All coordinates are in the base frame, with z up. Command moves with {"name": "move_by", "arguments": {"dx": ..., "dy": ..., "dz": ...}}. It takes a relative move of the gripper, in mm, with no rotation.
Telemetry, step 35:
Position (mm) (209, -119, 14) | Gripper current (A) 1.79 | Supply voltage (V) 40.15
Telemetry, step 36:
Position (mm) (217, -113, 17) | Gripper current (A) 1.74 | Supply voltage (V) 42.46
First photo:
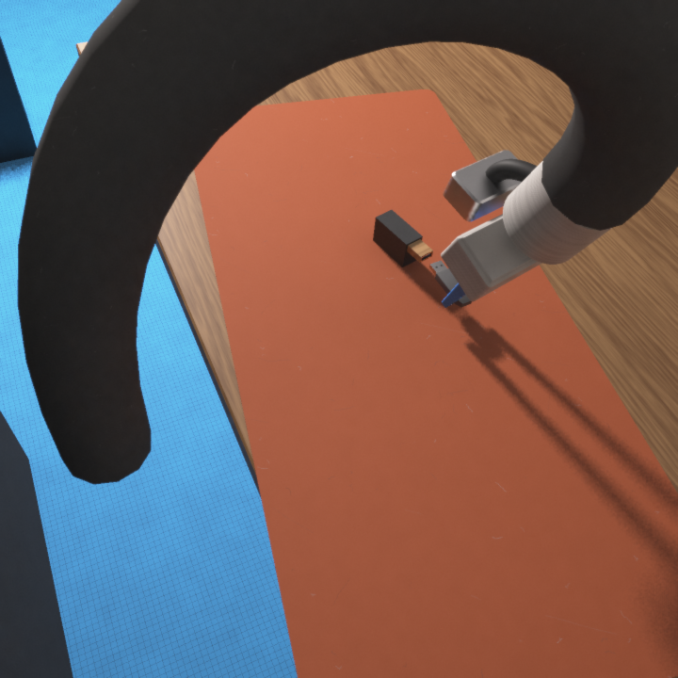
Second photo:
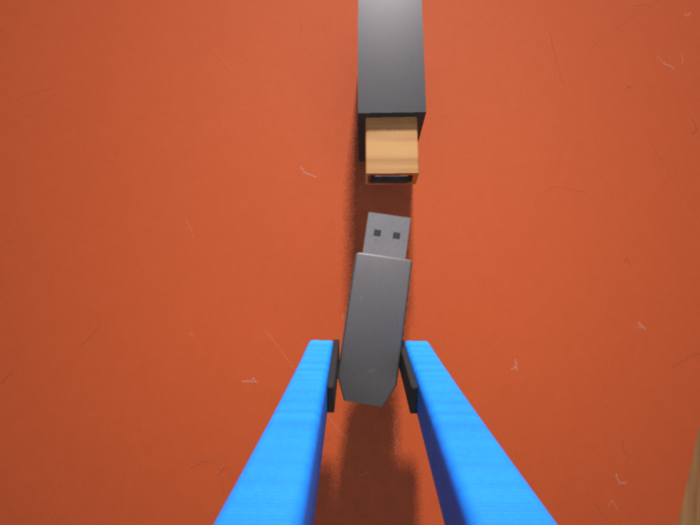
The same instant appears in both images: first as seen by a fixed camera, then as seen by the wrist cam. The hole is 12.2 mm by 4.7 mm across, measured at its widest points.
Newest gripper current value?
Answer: 1.74 A
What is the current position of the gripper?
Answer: (217, -113, 17)
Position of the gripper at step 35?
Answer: (209, -119, 14)
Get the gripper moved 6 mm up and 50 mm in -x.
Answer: {"name": "move_by", "arguments": {"dx": -50, "dy": 0, "dz": 6}}
